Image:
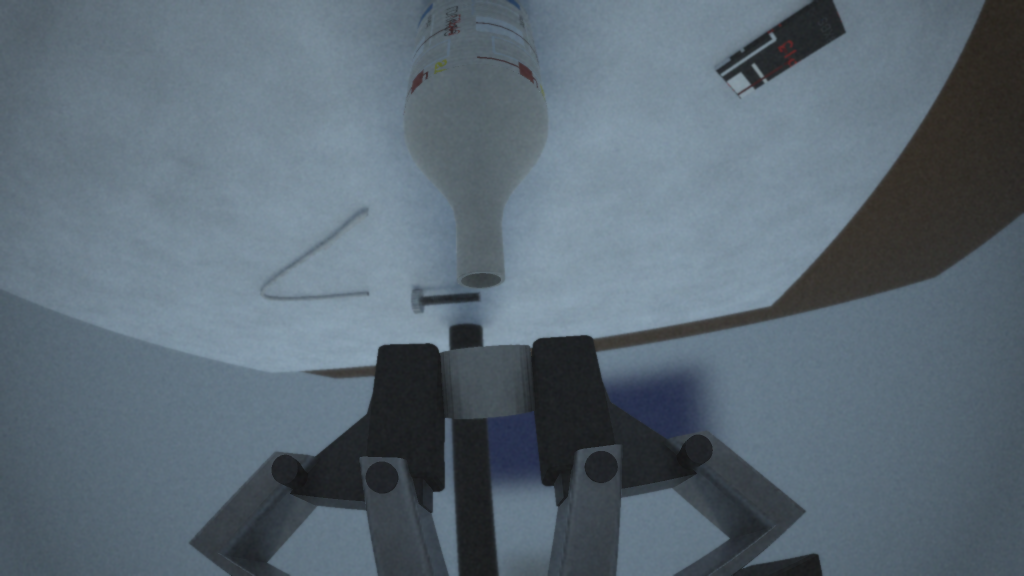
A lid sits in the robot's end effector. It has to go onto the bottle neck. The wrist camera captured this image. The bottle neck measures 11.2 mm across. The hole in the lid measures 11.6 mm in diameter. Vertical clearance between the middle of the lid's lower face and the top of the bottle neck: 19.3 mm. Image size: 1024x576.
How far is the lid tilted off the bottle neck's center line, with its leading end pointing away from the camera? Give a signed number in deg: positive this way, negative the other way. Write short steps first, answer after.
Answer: If it were straight, the lid would be seen about 79° from end-on
It's seen about 85° from end-on
Its rear end leans 85 - 79 = 6° away from the camera, so its leading end points toward the camera
=> -6

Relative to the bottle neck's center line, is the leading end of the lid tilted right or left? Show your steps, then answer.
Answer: Leading end at (484, 350)
10 mm back along its center line: (489, 407)
If it were straight, that would be at (487, 407)
The difference has a component of 2.1 px right
At about 5.86 px/mm, that's 2.1 / 5.86 = 0.4 mm
Its rear end leans asin(0.4 / 10) = 2° that way, so its leading end points left
=> Left

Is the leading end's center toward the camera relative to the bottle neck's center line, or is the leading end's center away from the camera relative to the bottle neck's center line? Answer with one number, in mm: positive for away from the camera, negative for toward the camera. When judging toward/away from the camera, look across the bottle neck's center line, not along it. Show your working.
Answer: Leading end at (484, 350), bottle neck at (481, 280)
Gap along the axis ≈ 19.3 mm
Pushed straight on, it lands at (480, 249)
Its miss has a component of 30.7 px toward the camera
Scale that way ≈ 1.89 px/mm
Offset = 30.7 / 1.89 = 16.2 mm
=> -16.2
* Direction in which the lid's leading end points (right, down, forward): [-0.09, -0.96, 0.25]
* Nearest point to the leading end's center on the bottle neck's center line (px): (484, 364)
